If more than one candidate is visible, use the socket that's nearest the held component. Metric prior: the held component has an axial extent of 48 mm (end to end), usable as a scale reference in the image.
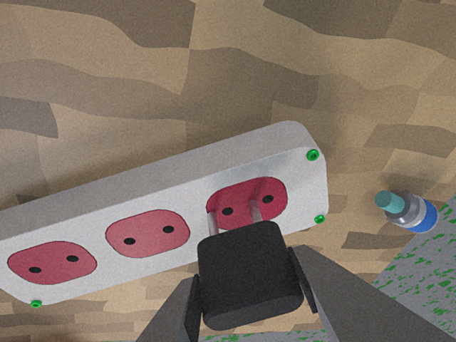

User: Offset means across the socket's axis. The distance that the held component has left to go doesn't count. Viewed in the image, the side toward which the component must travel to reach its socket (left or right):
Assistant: Right

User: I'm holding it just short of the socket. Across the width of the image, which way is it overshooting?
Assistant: To the left.

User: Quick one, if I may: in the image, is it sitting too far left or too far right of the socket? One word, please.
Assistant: left
